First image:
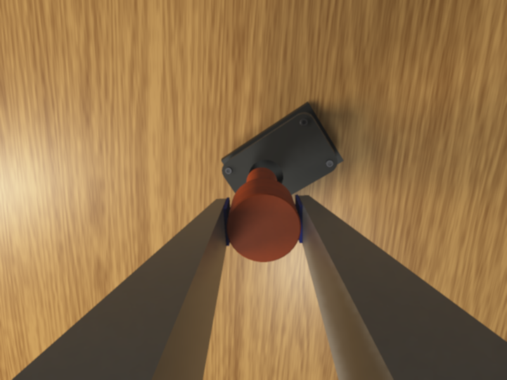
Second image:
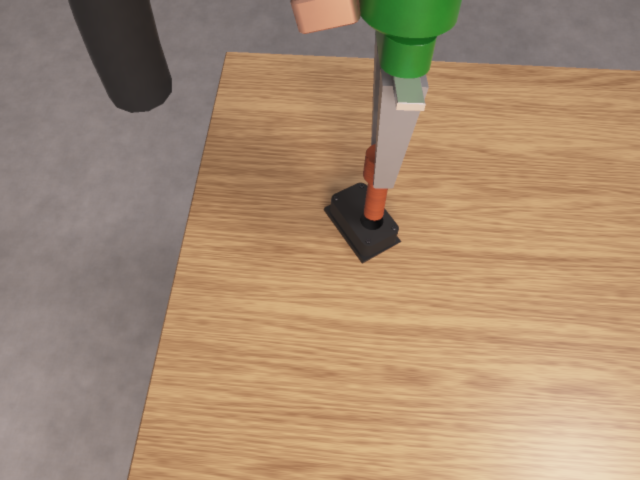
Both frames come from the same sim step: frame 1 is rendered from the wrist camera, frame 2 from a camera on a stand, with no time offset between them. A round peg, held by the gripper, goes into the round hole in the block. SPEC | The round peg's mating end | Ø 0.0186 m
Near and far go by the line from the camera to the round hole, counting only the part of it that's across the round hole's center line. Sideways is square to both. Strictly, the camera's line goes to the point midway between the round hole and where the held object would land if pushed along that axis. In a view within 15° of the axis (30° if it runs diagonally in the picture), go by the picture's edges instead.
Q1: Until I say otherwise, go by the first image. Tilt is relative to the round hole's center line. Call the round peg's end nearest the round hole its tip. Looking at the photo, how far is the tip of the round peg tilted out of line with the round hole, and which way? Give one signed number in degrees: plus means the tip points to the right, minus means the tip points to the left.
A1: -8°
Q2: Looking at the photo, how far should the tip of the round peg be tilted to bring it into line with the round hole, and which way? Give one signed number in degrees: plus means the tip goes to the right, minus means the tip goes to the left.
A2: 8°
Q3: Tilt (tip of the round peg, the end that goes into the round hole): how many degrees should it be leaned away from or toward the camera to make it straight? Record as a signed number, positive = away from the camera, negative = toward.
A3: -5°
